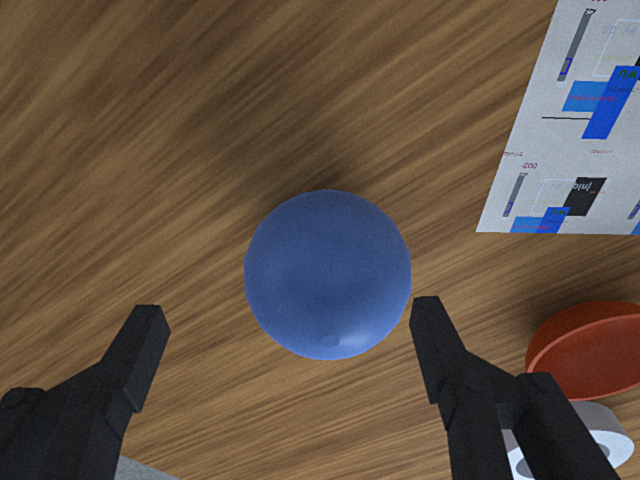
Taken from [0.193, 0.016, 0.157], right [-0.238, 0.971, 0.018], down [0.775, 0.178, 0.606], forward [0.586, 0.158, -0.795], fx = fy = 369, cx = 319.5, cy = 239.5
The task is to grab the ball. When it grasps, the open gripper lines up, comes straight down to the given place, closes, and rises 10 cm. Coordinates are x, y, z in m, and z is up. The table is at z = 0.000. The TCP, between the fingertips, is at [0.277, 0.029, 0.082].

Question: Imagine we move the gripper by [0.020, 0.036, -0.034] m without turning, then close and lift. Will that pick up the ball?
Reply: No.
